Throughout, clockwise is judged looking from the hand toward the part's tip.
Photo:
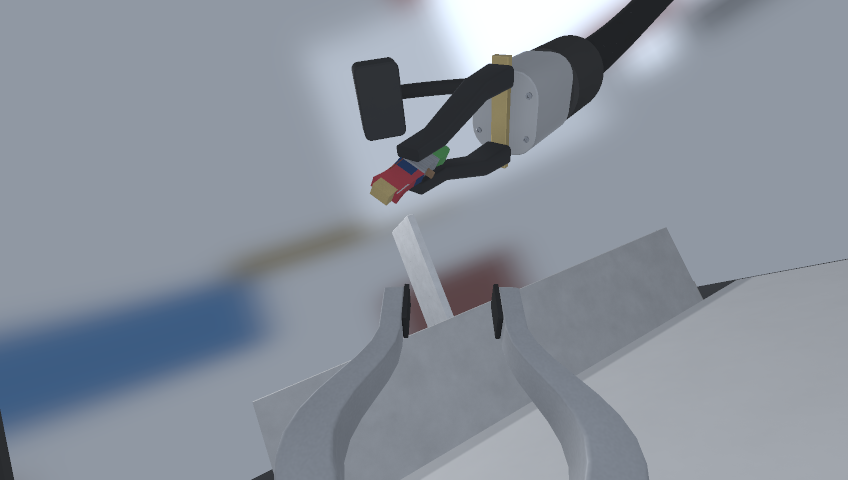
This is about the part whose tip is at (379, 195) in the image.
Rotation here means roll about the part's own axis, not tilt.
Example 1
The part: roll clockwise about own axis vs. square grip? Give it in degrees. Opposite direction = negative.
-28

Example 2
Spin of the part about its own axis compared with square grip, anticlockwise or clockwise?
Anticlockwise
